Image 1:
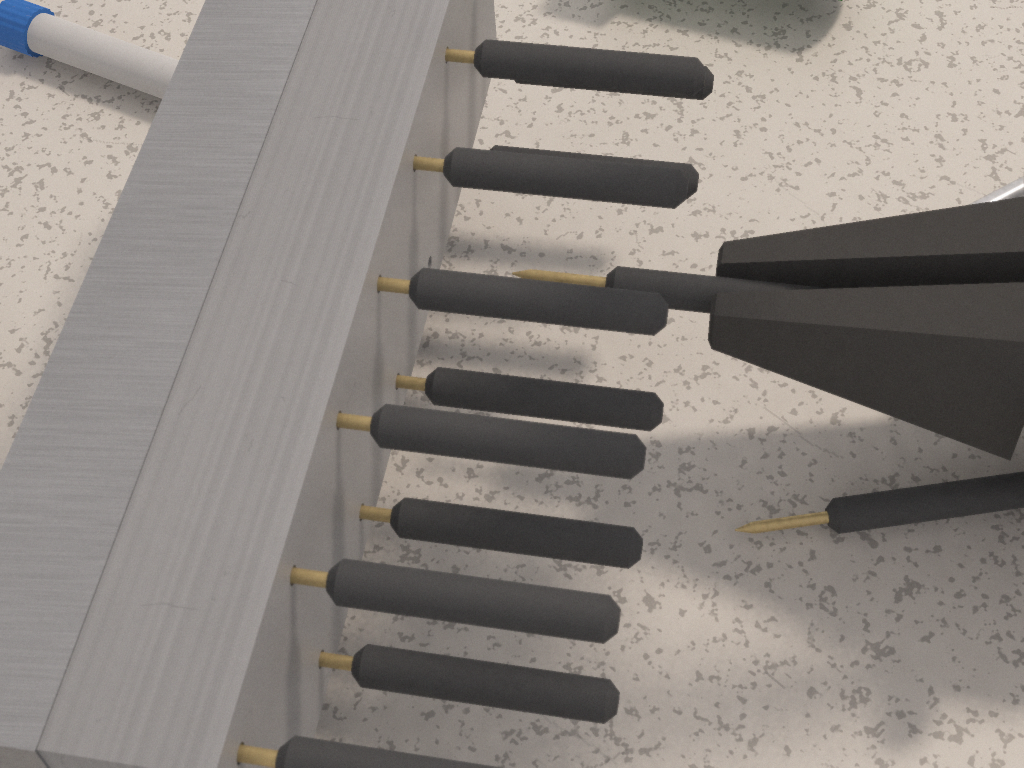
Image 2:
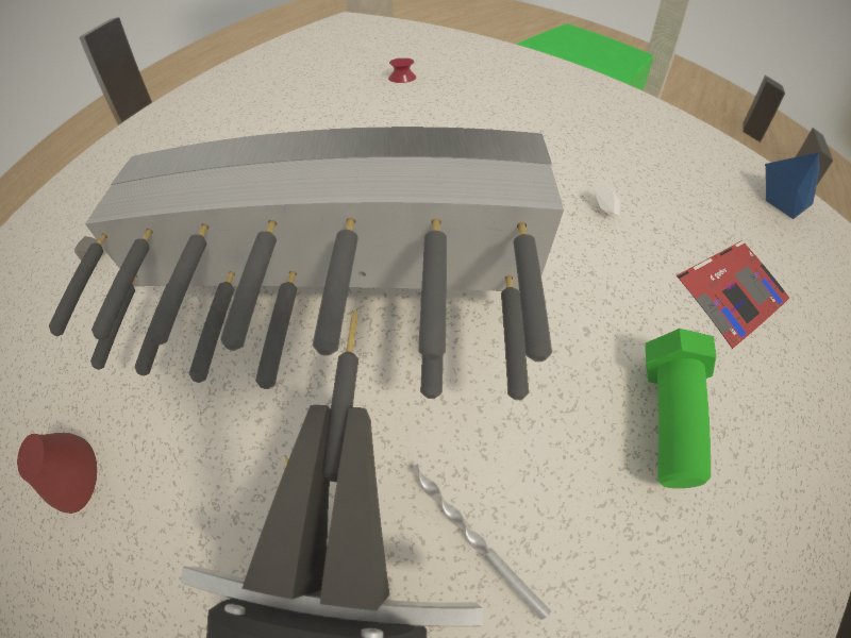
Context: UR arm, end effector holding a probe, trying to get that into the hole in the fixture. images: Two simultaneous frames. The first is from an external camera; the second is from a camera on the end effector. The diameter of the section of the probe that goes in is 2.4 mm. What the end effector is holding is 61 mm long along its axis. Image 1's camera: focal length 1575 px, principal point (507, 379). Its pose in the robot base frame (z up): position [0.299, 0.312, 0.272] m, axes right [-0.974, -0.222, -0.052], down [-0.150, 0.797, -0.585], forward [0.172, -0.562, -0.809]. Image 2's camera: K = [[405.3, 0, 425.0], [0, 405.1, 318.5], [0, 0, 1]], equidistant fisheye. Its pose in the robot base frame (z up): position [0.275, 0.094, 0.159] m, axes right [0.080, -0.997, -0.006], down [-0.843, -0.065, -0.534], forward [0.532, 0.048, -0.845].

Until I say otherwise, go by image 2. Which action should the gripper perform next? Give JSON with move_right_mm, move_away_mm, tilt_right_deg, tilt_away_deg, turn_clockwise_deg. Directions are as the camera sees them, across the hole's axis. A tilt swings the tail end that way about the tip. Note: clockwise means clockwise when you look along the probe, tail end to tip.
{"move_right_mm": 0.1, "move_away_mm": 0.0, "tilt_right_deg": 0, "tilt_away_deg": 0, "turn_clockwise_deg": 0}
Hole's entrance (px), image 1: (429, 264)
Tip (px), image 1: (511, 273)
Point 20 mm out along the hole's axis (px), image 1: (531, 275)
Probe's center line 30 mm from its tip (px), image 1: (667, 290)
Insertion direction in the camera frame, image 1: [-0.98, -0.12, 0.15]
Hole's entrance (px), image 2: (361, 274)
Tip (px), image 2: (355, 309)
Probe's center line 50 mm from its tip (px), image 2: (337, 444)
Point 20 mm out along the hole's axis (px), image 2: (354, 318)
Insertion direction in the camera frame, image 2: [0.04, -0.84, 0.53]
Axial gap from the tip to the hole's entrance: 16.2 mm
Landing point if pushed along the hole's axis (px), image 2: (361, 274)
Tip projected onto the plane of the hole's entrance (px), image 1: (429, 264)
